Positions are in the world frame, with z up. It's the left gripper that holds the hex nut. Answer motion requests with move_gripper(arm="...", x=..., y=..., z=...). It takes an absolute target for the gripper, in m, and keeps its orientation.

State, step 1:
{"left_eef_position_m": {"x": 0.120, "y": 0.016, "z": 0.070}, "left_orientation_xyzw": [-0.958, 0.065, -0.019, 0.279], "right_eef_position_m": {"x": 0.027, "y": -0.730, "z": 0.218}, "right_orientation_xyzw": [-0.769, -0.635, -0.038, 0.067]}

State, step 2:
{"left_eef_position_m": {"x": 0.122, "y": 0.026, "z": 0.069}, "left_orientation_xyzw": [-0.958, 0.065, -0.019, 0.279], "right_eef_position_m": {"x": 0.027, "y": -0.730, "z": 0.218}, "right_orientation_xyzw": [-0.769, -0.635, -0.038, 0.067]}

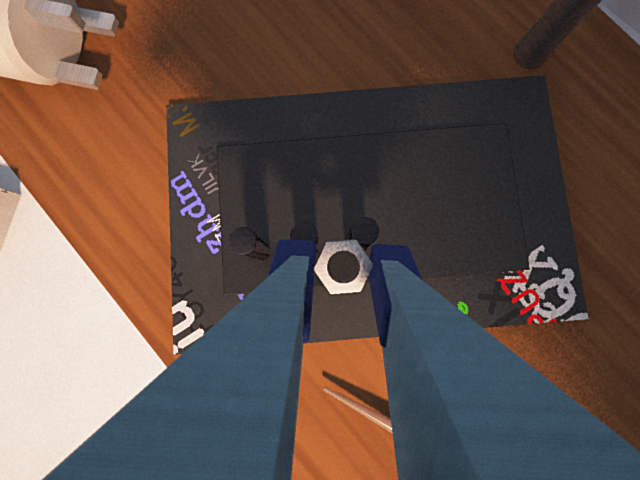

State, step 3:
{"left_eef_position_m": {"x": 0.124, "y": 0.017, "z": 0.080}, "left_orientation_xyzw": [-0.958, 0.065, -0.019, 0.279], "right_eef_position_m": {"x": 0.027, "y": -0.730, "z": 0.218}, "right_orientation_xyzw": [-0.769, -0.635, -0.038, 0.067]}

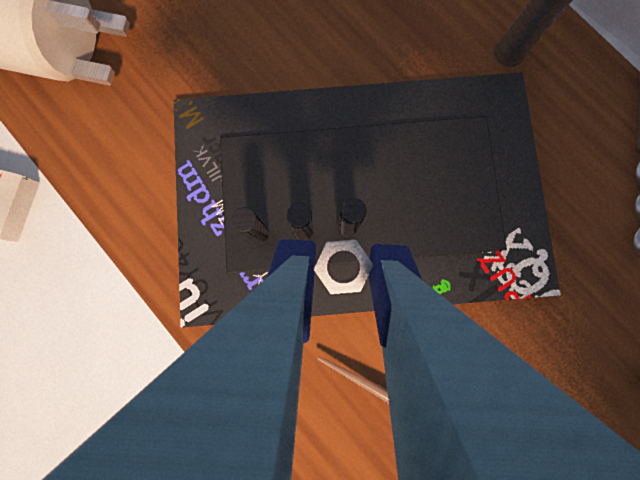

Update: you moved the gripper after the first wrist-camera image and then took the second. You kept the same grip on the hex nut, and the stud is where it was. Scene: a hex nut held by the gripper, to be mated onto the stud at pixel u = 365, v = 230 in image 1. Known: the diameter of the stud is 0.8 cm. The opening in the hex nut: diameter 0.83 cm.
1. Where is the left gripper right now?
{"x": 0.124, "y": 0.017, "z": 0.080}

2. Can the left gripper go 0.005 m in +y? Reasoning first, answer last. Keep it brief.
Now at {"x": 0.124, "y": 0.017, "z": 0.080}
Move by {"x": 0.000, "y": 0.005, "z": 0.000}
x: 0.124 + 0.000 = 0.124
y: 0.017 + 0.005 = 0.022
z: 0.080 + 0.000 = 0.080
Answer: move_gripper(arm="left", x=0.124, y=0.022, z=0.080)
